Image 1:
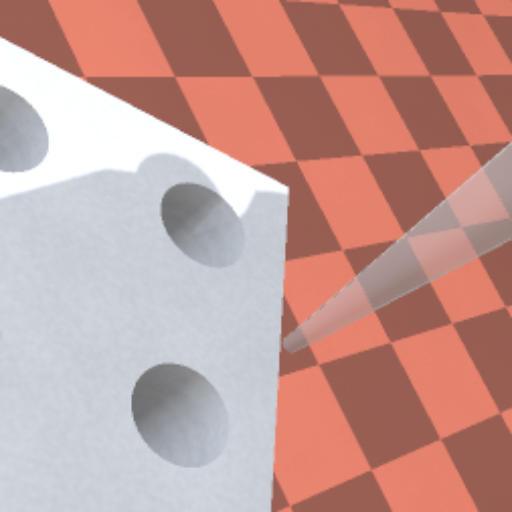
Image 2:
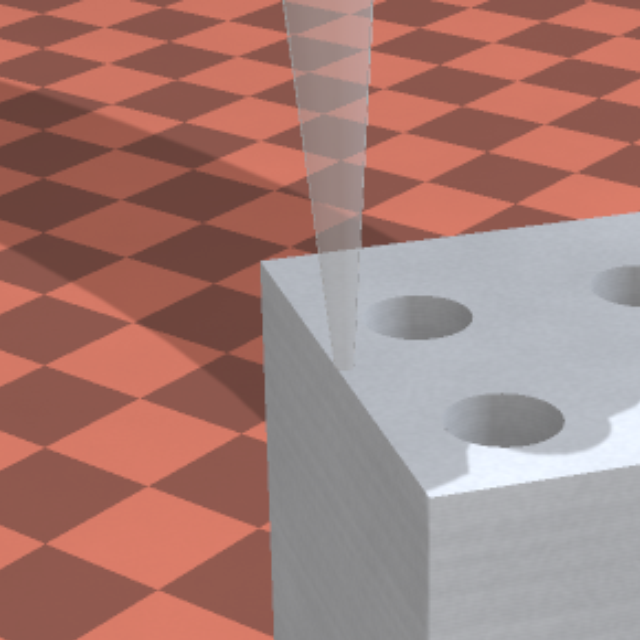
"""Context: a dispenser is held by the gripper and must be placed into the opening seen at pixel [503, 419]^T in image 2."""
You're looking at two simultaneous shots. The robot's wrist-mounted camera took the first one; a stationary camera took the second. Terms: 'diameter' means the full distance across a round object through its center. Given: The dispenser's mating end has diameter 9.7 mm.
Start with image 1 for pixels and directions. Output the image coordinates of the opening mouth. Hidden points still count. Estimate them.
x=204, y=224
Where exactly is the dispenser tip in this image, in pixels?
x=289, y=345
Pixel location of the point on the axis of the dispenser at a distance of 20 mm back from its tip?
x=405, y=266
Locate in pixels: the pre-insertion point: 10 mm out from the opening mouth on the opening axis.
x=256, y=179
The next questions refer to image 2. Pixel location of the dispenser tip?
x=344, y=367
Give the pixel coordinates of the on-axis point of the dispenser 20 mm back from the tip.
x=335, y=172
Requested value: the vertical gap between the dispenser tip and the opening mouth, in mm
2
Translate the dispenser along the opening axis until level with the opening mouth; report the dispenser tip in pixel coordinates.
x=344, y=381
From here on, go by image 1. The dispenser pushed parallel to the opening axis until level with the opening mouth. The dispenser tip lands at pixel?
x=281, y=351
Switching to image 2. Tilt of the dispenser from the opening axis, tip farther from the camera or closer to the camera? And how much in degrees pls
3 degrees closer
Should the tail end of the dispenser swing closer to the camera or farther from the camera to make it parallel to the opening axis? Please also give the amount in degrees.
3 degrees closer
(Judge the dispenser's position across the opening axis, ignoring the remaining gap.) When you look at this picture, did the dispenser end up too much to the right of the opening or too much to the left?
left
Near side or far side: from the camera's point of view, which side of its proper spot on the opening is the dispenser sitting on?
Far side
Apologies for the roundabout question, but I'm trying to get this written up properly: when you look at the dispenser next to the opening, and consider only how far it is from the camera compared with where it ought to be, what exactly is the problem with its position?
It's too far from the camera
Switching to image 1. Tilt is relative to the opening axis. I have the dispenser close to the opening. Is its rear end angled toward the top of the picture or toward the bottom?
Bottom
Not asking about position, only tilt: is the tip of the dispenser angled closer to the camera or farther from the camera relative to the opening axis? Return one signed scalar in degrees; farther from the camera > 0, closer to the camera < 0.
+2
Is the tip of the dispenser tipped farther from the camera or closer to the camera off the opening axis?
farther
